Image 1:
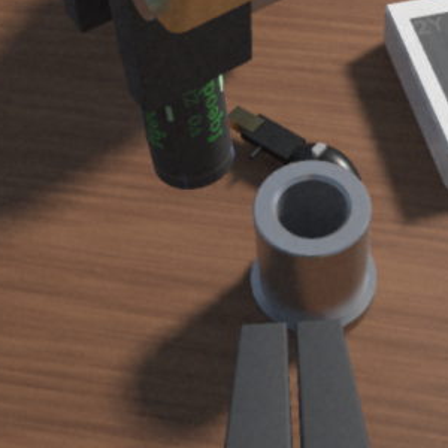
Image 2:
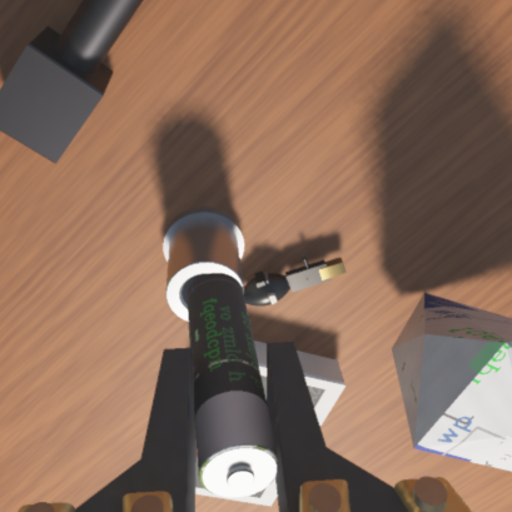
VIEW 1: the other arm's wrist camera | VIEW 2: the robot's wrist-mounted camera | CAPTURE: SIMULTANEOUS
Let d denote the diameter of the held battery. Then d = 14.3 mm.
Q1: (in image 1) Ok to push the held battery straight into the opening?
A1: No. Swing the held battery's back end 3 deg toward the camera, pivoting on its tip. Move the held battery 22 mm right and 8 mm away from the camera. Then slide it straight in.
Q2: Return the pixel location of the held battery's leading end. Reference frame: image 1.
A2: (193, 159)
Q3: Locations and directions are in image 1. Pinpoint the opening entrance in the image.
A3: (311, 206)
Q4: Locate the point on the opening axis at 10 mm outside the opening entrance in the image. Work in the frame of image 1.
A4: (310, 176)
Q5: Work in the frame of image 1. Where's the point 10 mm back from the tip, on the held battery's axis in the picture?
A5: (186, 121)
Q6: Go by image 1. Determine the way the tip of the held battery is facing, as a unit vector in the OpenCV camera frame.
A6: [0.05, 0.72, 0.69]
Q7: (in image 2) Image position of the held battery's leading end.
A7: (214, 294)
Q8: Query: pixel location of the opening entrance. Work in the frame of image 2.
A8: (205, 294)
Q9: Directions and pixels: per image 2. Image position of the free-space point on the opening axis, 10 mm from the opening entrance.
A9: (205, 315)
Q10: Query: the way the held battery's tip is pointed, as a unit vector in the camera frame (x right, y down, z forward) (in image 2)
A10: [-0.13, -0.47, 0.87]
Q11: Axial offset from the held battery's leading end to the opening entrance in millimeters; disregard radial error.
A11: 30 mm
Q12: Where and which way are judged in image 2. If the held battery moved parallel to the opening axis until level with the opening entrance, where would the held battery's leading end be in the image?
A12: (211, 232)
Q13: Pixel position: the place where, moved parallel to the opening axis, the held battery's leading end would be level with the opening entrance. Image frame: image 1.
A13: (209, 251)
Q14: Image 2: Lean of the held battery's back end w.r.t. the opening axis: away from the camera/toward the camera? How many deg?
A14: 0 deg
